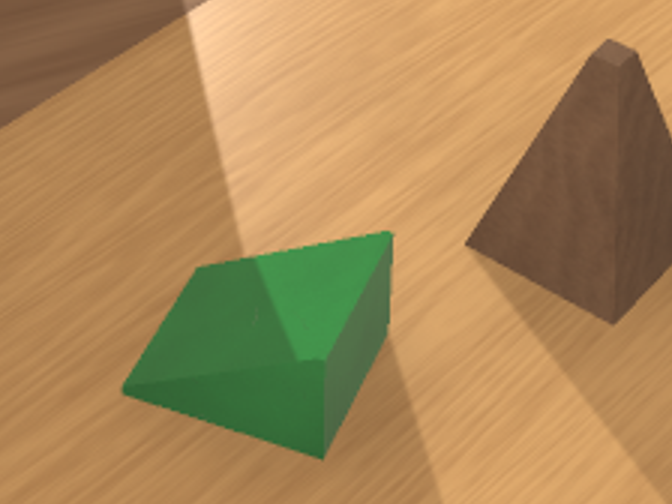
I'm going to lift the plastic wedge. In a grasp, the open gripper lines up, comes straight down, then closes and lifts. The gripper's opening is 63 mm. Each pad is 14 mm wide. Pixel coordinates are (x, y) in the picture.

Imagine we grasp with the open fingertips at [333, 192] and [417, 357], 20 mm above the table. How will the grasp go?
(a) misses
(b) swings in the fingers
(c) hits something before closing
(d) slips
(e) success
d
